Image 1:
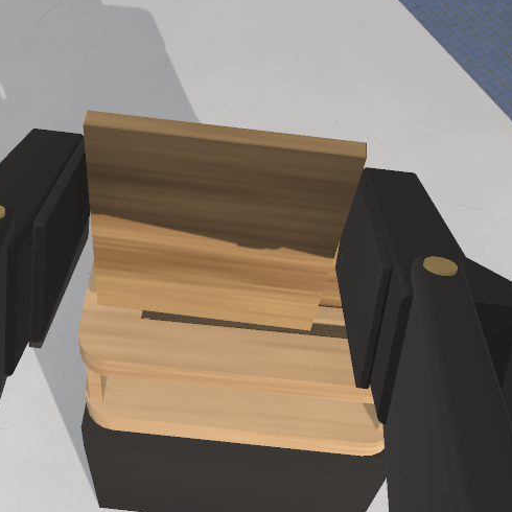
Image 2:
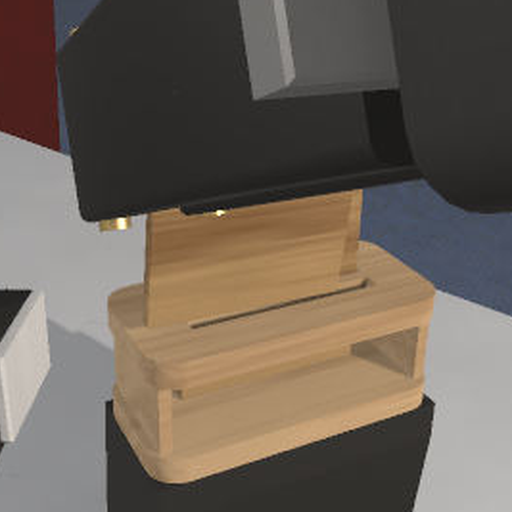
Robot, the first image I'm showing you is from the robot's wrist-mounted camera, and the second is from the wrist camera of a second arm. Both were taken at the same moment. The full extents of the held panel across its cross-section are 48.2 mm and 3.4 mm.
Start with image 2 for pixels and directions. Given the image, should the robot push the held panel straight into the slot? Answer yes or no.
No. Swing the held panel's tail end 4 degrees left and 4 degrees away from the camera, pivoting on its leading end. Move the held panel 9.6 mm right and 4.6 mm away from the camera. Then slide it straight in.
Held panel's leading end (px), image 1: (204, 311)
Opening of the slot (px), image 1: (250, 320)
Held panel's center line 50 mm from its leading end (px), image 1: (219, 178)
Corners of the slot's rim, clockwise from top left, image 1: (143, 301), (360, 322), (360, 340), (140, 318)
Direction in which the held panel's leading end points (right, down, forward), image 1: [-0.05, 0.63, 0.78]
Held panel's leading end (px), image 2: (244, 305)
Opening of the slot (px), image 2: (285, 301)
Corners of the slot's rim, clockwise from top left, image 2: (184, 319), (367, 276), (377, 284), (192, 329)
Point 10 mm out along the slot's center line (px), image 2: (286, 263)
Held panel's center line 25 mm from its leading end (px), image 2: (253, 210)
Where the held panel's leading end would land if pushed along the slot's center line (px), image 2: (244, 309)
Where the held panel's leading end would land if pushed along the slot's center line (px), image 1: (204, 314)
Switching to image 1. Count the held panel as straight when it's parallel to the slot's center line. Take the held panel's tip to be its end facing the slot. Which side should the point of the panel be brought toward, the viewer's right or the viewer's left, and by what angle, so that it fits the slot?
The viewer's right, 2°
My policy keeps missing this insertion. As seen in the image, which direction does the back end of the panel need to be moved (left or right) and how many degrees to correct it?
Left, 2 degrees
